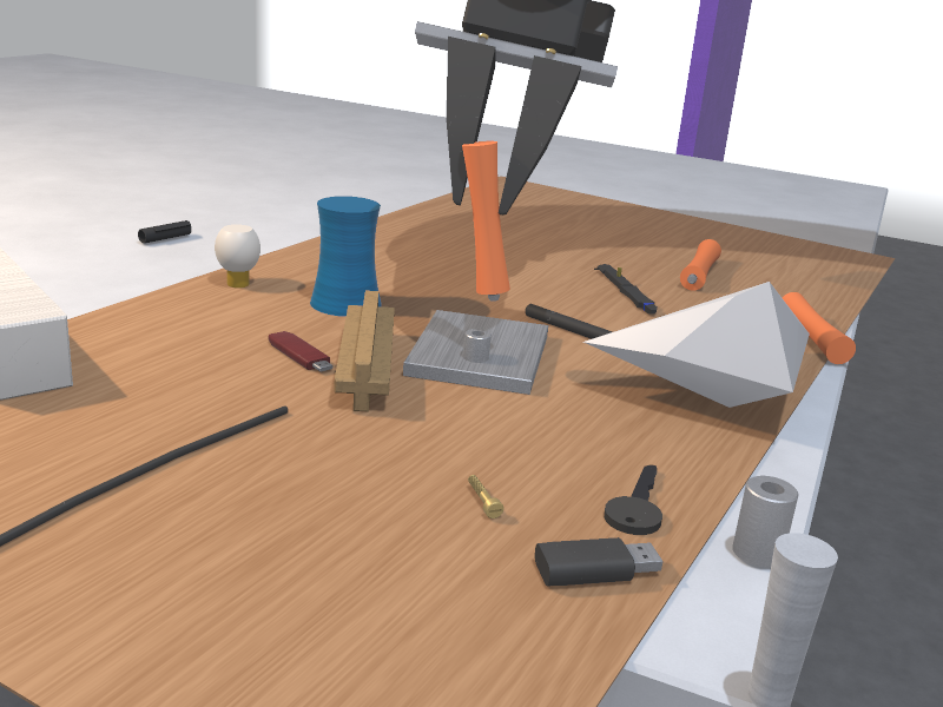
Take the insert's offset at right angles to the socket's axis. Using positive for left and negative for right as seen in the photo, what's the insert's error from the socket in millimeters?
-6.7 mm
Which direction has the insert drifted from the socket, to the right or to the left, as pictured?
It has drifted to the right.
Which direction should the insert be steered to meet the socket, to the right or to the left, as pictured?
It should be steered to the left.
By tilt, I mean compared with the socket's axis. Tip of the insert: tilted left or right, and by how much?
Right by 10.2°
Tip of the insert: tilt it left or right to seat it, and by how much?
Left by 10.2°
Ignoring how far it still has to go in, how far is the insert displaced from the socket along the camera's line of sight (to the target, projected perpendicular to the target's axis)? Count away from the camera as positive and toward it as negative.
+6.4 mm
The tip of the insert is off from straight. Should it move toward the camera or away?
away
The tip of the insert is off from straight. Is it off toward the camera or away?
toward
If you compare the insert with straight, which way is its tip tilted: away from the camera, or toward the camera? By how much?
Toward the camera, 4.1 degrees
